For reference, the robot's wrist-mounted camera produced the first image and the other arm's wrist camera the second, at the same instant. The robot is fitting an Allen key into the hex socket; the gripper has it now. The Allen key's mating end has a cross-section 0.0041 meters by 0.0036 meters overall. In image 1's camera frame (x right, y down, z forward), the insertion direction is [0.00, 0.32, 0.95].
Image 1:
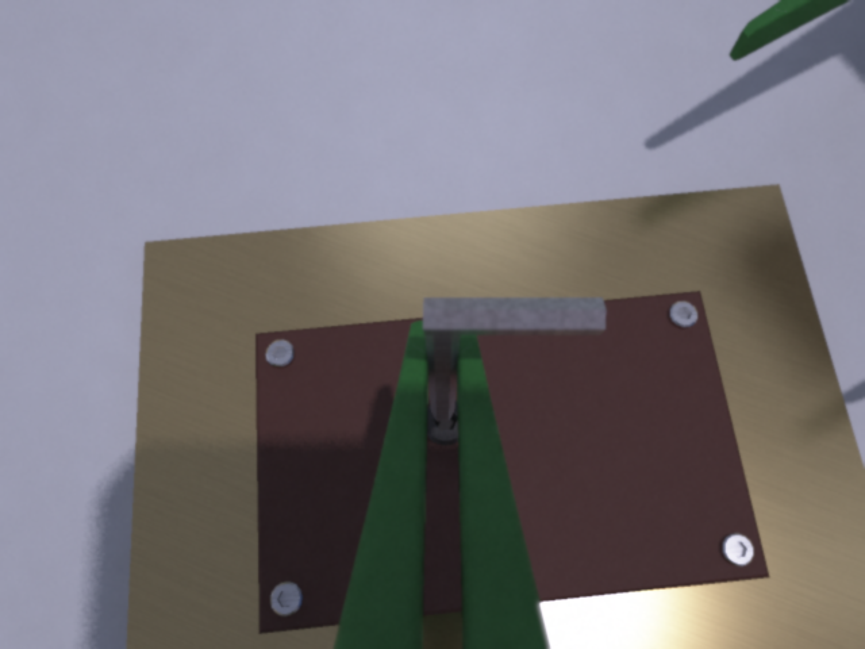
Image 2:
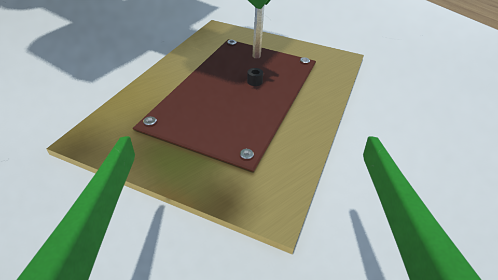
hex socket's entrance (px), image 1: (445, 419)
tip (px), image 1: (442, 411)
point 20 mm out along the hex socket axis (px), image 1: (446, 394)
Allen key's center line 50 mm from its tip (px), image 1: (442, 315)
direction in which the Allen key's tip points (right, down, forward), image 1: [0.00, 0.32, 0.95]
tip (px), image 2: (256, 56)
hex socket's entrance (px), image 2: (255, 72)
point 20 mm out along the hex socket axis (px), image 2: (257, 35)
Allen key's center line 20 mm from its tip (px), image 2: (259, 17)
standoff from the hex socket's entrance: 8.2 mm
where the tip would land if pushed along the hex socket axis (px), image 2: (255, 71)
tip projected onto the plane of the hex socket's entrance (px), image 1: (442, 420)
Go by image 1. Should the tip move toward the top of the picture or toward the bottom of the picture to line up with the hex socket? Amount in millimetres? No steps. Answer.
up, 0.3 mm
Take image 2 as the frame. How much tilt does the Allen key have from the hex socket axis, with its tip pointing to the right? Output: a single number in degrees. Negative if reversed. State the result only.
0
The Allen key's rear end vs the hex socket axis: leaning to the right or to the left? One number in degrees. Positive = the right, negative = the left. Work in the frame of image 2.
0
